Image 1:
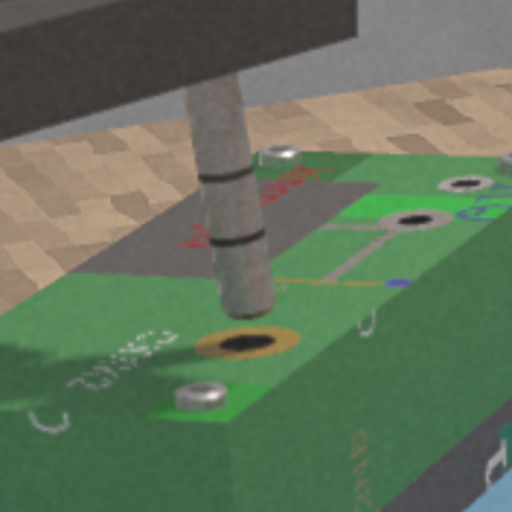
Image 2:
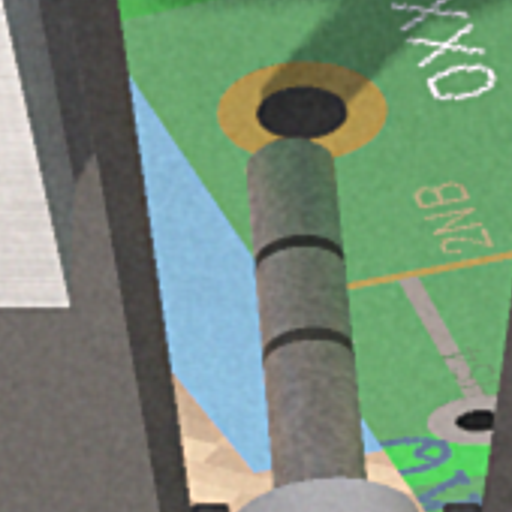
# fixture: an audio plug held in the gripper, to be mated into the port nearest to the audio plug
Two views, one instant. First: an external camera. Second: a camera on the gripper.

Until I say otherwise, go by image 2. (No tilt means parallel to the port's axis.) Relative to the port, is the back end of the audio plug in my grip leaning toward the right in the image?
Yes

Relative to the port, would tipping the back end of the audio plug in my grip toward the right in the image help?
No

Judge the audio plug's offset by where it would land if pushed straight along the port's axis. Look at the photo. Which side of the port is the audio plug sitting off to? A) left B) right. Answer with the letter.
A

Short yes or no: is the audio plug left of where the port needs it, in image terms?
Yes

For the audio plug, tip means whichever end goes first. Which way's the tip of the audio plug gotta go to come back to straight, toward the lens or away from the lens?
Toward

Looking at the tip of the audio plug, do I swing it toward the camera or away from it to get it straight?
Toward
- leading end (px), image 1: [250, 313]
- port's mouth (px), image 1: [247, 342]
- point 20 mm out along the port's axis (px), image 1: [231, 173]
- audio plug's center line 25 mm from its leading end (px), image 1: [213, 101]
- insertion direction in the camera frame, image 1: [0.09, 0.93, 0.36]
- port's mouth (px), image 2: [302, 113]
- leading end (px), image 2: [289, 156]
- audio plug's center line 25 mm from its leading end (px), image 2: [318, 460]
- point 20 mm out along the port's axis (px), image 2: [309, 359]
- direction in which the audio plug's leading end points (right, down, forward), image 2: [-0.09, -0.92, 0.39]
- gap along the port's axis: 0.36 cm
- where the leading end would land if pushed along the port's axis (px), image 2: [288, 113]
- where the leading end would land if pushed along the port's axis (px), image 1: [253, 344]

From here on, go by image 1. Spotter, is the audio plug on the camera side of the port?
Yes
